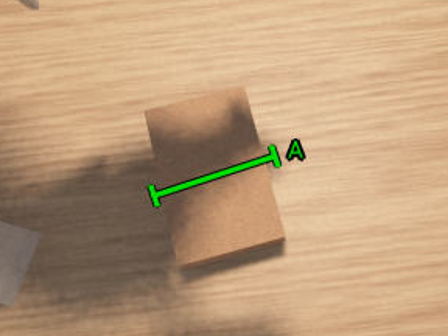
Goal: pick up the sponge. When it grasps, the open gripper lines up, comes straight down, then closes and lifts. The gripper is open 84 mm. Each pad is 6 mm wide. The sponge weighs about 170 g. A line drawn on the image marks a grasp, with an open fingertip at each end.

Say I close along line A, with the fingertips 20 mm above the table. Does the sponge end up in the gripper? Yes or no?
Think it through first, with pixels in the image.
Open fingertips: (154, 195) and (274, 156)
Way in: clear.
The fingers overlap it by 10 mm from their tips.
Width at the pads: 68 mm
Once gripped, the pads press on it head-on.
Weight: about 170 g
Center of mass: (216, 177), 2 mm horizontally from the middle of where it's gripped
The pads can hold that.
Answer: Yes
